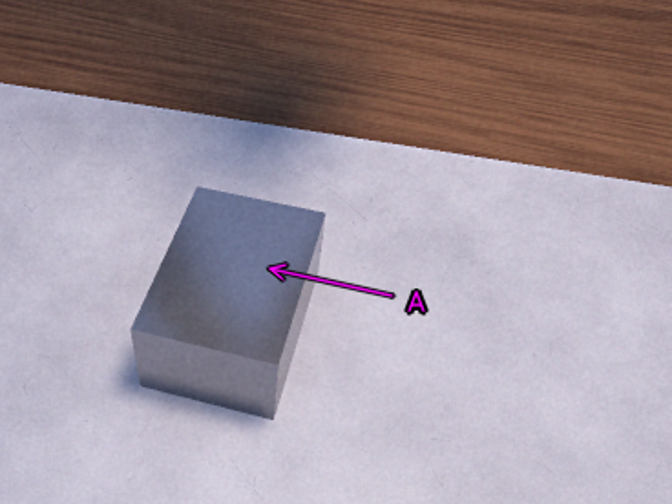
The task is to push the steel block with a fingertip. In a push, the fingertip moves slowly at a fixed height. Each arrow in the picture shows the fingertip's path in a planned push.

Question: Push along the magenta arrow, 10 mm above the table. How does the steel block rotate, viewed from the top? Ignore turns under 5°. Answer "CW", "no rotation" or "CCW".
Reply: CCW

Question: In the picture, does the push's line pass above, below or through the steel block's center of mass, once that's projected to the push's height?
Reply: Above it

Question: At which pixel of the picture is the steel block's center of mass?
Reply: (233, 298)

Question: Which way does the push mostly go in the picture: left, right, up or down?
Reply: left
